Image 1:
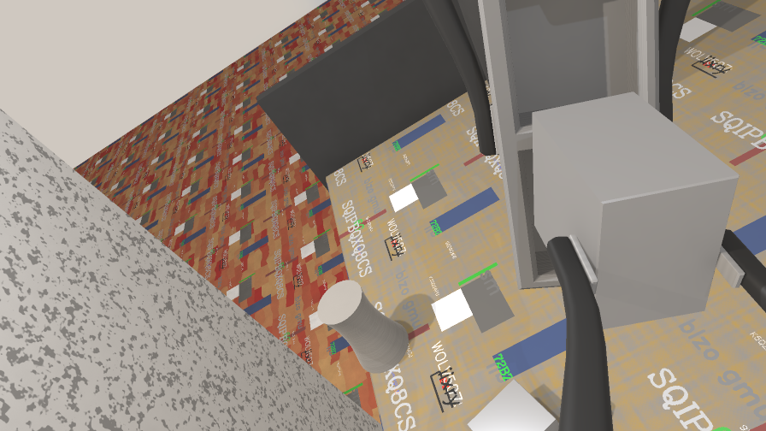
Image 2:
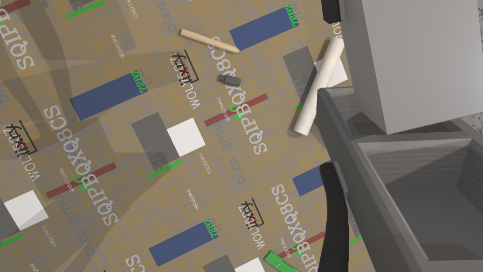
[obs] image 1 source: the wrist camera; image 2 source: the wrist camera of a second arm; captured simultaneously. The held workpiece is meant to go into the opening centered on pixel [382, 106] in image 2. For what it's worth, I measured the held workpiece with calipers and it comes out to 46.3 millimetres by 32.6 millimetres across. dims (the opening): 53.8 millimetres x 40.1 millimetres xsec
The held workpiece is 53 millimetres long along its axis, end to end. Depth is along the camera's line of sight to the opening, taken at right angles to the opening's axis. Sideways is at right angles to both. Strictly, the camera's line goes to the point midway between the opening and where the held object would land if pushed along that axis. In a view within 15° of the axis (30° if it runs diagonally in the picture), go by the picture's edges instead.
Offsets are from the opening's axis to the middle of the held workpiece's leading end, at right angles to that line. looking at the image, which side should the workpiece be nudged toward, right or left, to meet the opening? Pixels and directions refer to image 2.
left
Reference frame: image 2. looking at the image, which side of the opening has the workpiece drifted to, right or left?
right
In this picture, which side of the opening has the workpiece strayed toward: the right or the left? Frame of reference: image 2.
It has strayed toward the right.
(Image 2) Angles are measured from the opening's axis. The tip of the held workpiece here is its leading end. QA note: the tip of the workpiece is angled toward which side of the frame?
Right
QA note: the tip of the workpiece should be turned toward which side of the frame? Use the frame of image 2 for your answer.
Left
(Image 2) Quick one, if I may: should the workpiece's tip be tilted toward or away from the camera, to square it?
Away
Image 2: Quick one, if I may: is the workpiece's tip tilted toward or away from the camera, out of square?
Toward
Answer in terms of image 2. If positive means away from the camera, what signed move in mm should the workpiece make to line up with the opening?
+21.2 mm
